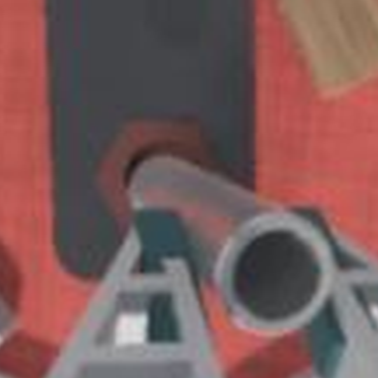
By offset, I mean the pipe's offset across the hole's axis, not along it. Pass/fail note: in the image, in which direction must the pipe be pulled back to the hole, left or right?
Left
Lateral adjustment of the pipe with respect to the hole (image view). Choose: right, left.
Left
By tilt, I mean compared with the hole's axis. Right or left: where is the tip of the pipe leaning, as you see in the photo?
left
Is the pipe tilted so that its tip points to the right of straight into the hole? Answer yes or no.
no
